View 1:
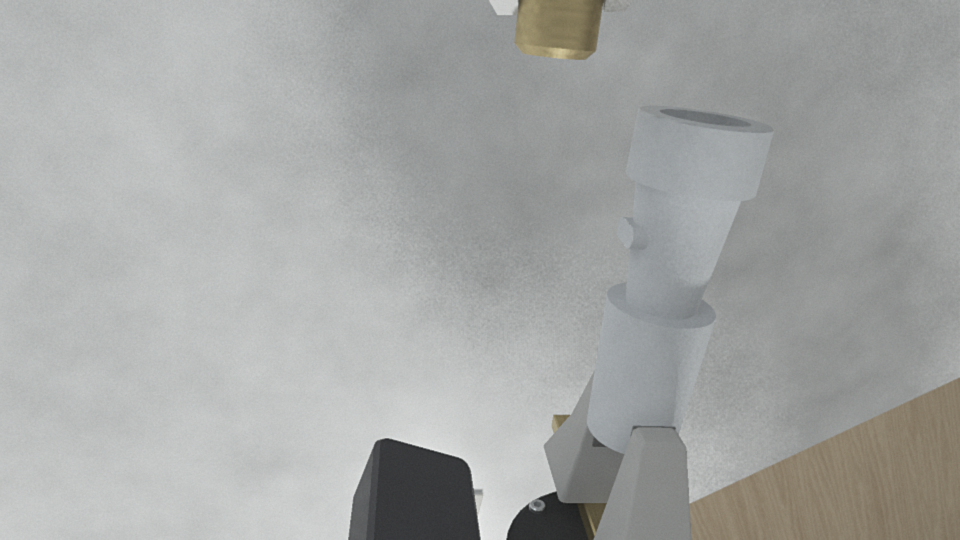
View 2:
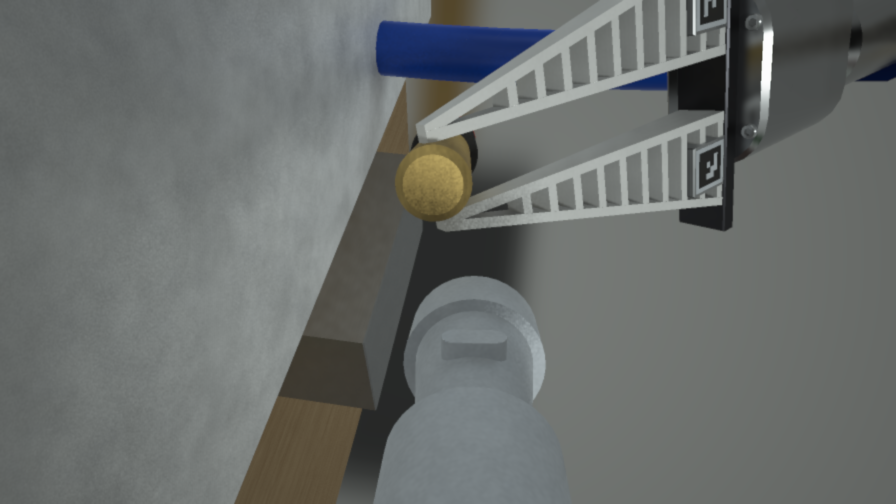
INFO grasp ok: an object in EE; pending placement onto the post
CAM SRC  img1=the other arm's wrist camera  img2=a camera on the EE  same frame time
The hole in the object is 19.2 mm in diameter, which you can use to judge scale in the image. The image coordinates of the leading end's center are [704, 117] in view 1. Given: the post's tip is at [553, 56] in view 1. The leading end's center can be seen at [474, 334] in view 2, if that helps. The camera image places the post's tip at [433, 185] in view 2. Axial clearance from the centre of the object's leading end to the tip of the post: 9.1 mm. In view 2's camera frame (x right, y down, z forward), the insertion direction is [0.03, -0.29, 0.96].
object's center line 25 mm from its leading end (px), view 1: [678, 227]
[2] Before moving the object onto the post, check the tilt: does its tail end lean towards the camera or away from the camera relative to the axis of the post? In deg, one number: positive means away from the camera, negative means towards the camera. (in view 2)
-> -1
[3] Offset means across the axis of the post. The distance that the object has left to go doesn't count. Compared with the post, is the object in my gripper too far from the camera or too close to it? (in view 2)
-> It's too far from the camera.
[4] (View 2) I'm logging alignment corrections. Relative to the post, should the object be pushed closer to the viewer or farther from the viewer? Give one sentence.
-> It should be pushed closer to the viewer.
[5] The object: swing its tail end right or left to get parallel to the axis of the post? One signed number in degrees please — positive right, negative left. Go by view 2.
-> 1
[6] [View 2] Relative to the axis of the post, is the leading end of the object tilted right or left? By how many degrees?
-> 1° right
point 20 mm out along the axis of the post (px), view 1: [542, 148]
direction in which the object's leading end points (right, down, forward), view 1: [0.11, -0.92, -0.37]
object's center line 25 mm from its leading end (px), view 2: [473, 394]
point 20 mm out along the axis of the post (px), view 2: [426, 202]
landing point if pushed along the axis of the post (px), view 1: [714, 73]
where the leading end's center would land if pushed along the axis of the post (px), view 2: [473, 318]
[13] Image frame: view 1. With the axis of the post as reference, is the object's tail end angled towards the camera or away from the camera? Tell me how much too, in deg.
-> 1° away
